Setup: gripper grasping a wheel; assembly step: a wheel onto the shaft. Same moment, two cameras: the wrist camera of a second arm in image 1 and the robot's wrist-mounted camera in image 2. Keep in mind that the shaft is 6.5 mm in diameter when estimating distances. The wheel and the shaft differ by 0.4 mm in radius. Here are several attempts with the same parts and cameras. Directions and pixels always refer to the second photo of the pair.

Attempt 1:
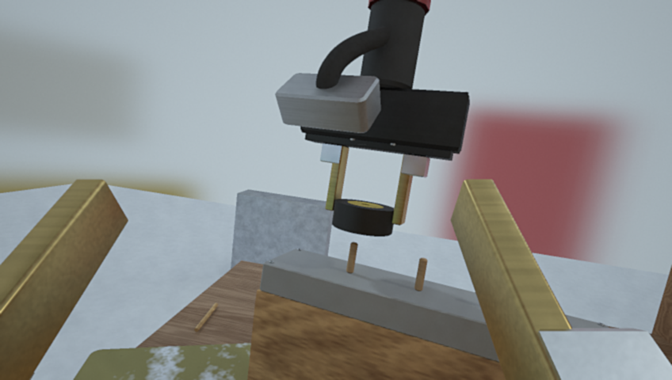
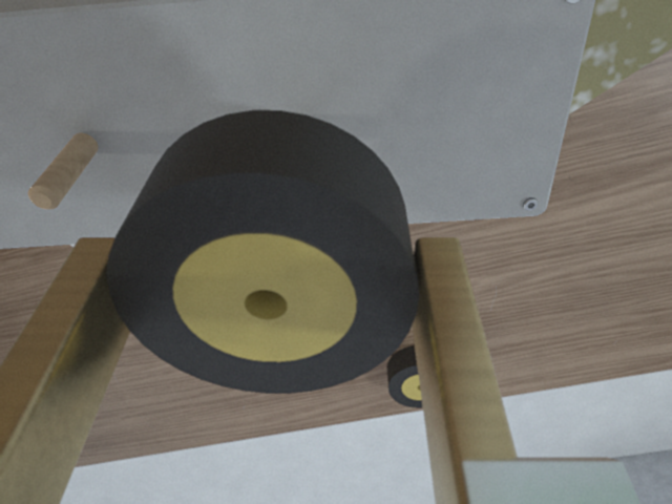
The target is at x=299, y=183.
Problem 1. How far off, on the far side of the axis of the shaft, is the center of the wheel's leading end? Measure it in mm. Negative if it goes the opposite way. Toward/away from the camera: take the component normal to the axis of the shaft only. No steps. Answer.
3
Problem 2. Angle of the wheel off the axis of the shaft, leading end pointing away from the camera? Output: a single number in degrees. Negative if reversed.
1
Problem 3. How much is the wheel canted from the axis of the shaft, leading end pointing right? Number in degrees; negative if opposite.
0
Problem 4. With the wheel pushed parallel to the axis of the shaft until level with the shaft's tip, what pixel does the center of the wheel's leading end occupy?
x=284, y=193
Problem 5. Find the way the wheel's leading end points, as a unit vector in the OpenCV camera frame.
[0.00, -0.65, 0.76]

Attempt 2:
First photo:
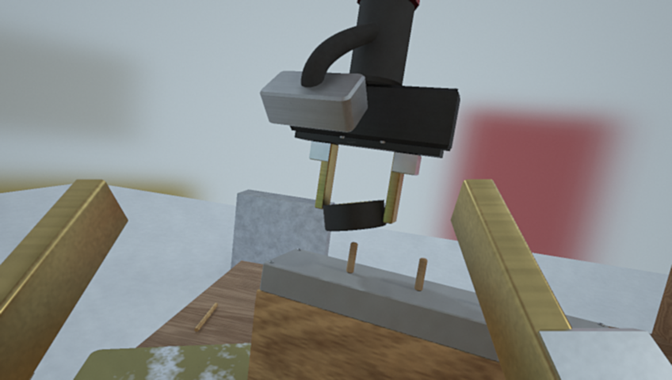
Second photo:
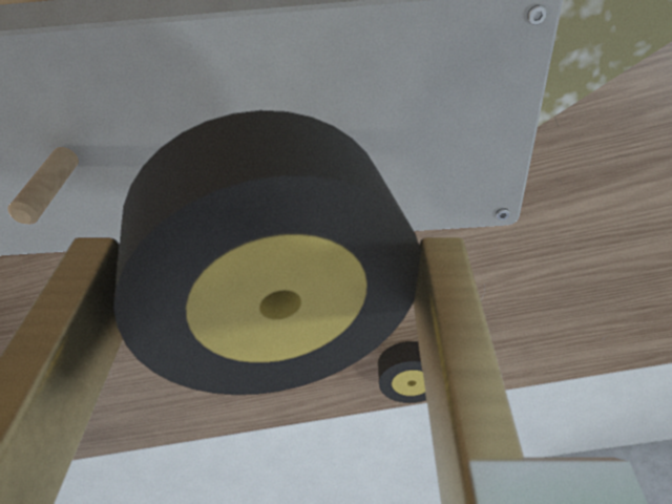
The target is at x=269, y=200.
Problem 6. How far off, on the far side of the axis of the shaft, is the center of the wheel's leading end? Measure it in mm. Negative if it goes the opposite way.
-3
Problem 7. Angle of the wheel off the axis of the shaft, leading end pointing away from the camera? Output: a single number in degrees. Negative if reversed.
4
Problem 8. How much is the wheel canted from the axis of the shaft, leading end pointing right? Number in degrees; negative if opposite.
-15
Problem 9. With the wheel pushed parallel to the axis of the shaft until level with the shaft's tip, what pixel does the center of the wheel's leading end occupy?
x=269, y=190
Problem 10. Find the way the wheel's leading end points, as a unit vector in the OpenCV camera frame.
[-0.27, -0.65, 0.71]

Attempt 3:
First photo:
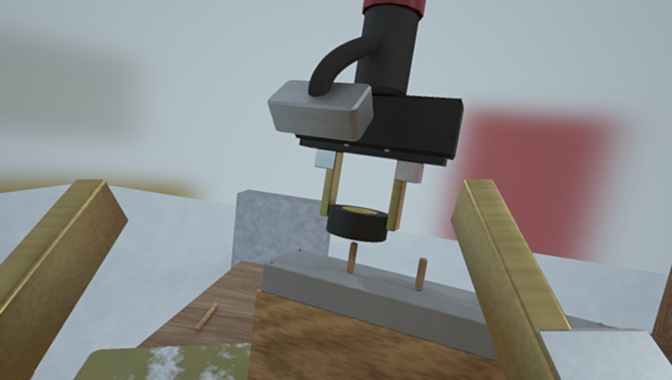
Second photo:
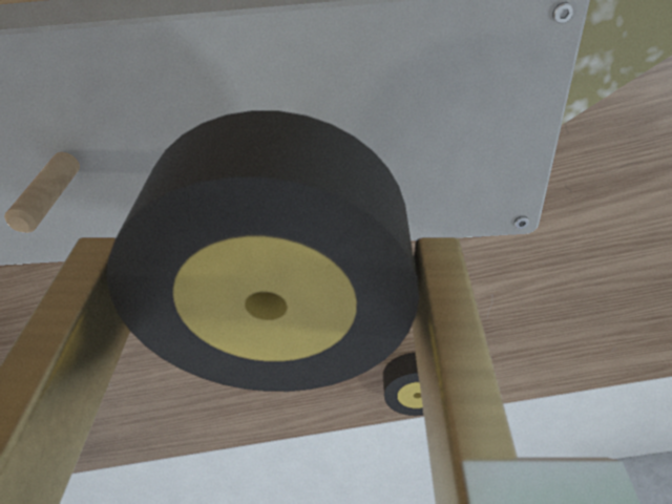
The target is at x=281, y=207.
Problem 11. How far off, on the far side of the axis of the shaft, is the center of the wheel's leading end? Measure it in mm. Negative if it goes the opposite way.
0
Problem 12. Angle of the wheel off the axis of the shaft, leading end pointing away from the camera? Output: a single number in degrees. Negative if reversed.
0
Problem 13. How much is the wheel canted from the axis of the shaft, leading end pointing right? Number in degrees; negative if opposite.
0
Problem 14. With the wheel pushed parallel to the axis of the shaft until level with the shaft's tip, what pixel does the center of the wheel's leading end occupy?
x=281, y=207
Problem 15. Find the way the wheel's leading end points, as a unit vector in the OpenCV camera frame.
[0.00, -0.66, 0.75]

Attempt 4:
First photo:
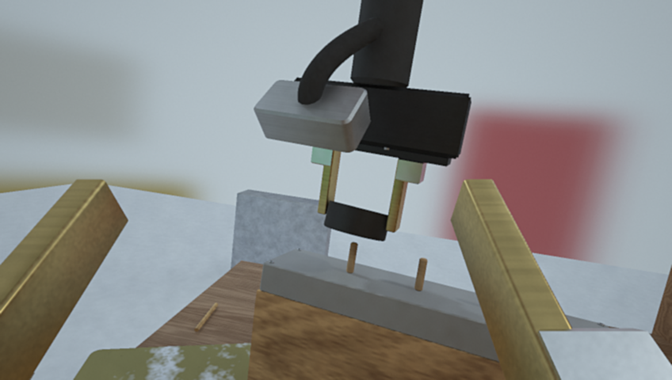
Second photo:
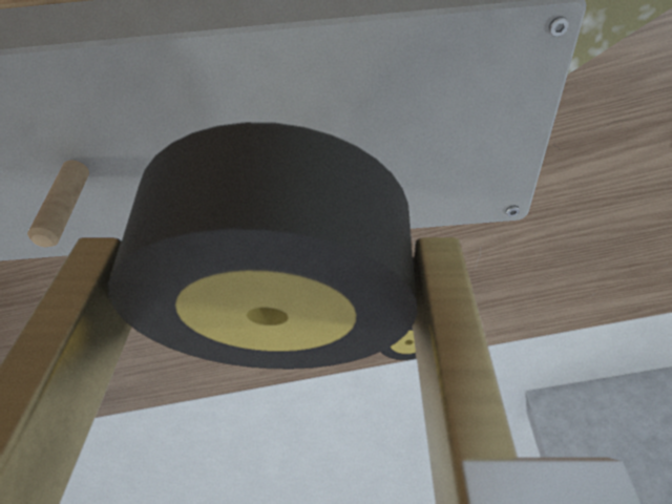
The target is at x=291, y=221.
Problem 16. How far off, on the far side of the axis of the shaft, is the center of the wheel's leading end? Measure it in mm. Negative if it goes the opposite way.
-10
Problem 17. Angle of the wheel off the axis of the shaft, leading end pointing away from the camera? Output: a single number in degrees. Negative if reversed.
-8
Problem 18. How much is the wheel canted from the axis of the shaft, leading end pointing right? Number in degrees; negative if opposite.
2
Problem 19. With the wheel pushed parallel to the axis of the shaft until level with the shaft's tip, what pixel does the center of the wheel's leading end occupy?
x=279, y=185
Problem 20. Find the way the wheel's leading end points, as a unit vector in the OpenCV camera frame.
[0.01, -0.84, 0.55]

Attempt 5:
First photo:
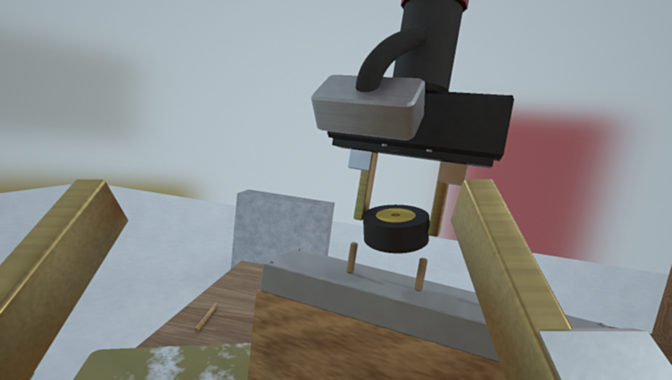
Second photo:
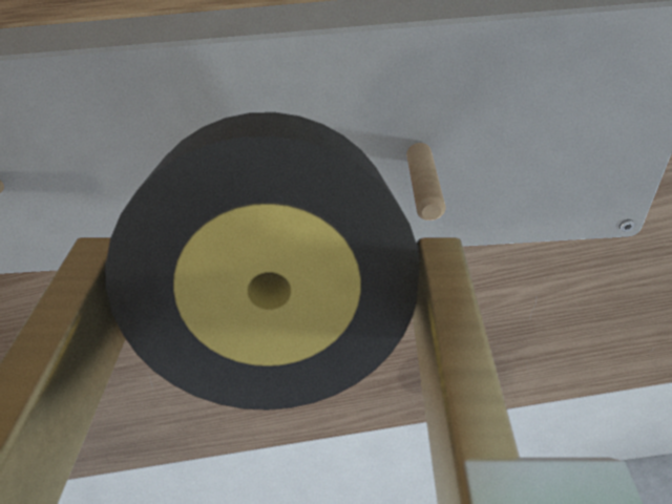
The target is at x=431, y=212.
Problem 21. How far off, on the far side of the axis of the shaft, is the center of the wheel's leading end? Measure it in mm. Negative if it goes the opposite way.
-2
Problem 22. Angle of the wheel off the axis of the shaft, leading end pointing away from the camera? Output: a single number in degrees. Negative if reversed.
16
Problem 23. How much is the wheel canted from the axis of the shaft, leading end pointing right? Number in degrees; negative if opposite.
-7
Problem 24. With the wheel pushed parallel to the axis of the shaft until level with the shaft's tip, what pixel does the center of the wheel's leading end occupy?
x=277, y=208
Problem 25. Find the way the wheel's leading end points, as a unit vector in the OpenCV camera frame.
[-0.11, -0.43, 0.90]
